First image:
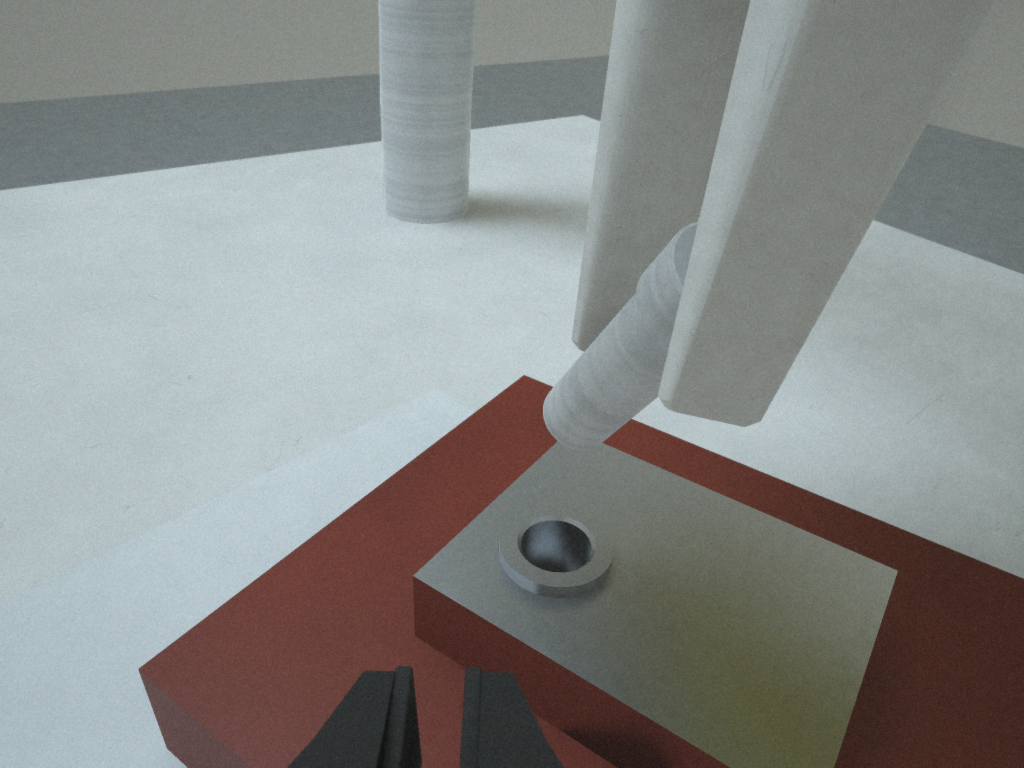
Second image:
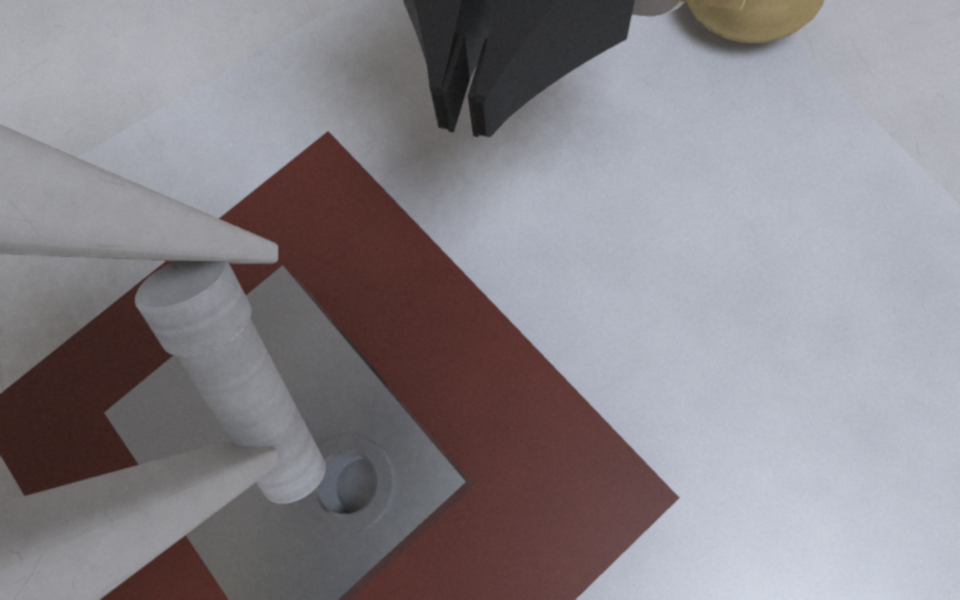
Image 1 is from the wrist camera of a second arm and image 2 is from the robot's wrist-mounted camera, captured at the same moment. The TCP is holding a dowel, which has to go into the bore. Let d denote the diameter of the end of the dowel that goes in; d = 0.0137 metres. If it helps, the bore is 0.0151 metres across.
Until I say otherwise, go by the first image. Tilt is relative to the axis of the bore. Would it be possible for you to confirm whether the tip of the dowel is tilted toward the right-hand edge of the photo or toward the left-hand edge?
It is tilted toward the left-hand edge.
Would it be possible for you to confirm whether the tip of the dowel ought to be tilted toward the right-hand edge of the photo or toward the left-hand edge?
It ought to be tilted toward the right-hand edge.
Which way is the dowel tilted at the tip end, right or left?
Left
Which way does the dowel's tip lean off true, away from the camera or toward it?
Away
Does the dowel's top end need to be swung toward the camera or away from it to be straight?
The top end needs to be swung away from the camera.
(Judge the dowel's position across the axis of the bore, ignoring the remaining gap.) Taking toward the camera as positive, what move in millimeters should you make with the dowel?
1 mm
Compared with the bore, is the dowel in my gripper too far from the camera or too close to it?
It's too far from the camera.
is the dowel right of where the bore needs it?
yes
